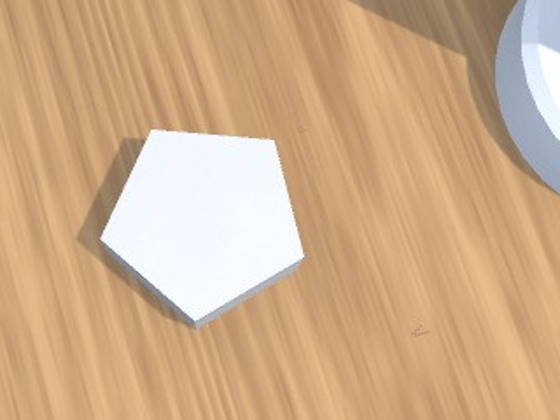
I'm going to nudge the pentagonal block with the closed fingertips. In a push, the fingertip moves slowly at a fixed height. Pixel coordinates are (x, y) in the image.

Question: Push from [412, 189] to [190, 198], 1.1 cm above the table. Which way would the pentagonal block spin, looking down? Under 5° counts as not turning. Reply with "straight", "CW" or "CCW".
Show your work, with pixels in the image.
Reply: In the image, it goes mostly left.
The center of mass is at [204, 224].
The push's line passes above the center of mass.
Pushing left, above the center of mass, turns it counterclockwise.
Answer: CCW
